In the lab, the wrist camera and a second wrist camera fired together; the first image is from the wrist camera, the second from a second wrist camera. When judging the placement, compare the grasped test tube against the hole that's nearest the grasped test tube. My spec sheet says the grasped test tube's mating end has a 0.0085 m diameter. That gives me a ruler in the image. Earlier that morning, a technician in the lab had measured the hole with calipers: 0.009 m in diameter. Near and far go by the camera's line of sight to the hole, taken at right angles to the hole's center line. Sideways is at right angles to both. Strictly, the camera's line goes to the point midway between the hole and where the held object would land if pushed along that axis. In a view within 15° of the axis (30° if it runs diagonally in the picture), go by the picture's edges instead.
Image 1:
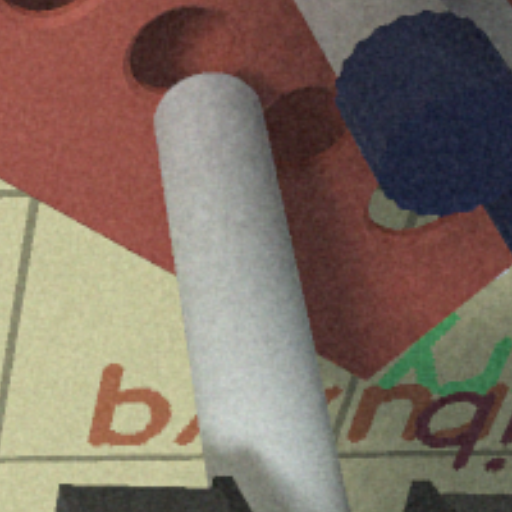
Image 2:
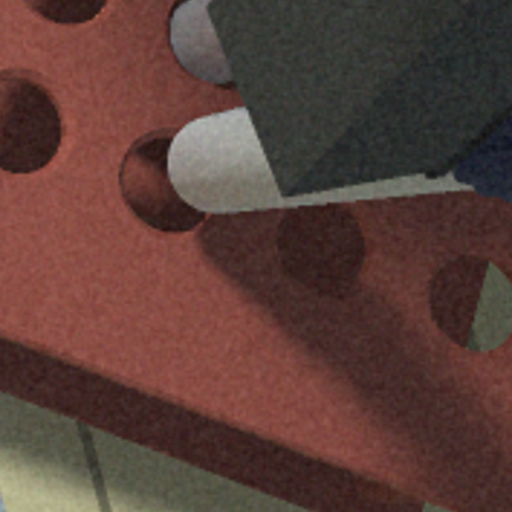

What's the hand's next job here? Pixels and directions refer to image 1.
Swing the grasped test tube's tail end 8.1° to the right and 2.1° toward the viewer, pivoting on its leading end. Then guide it straight in.
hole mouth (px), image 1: (184, 56)
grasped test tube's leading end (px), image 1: (205, 109)
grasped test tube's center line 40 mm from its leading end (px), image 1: (276, 491)
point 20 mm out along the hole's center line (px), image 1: (244, 193)
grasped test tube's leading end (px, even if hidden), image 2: (212, 165)
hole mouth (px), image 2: (174, 183)
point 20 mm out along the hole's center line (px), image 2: (279, 140)
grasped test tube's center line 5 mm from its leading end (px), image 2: (234, 161)
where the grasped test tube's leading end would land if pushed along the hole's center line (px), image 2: (171, 181)
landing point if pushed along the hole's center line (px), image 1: (182, 55)
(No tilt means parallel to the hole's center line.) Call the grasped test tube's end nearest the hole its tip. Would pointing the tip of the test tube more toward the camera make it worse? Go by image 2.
No
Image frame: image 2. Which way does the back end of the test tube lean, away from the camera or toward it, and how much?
Toward the camera, 6.9 degrees.
